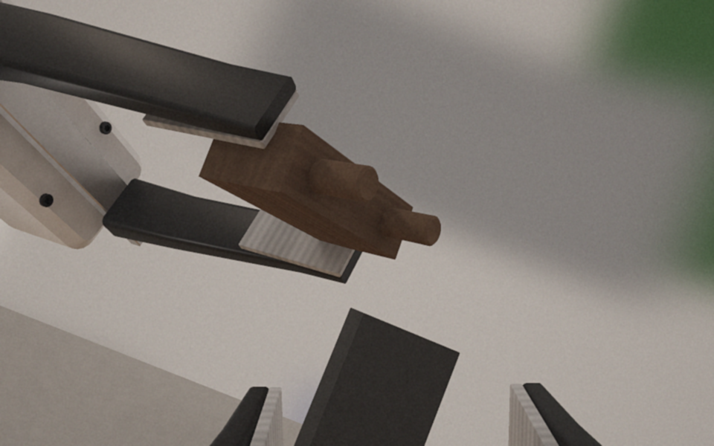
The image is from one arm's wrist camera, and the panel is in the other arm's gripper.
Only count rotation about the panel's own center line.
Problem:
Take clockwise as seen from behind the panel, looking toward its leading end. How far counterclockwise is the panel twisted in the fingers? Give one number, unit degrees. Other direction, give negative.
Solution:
-18
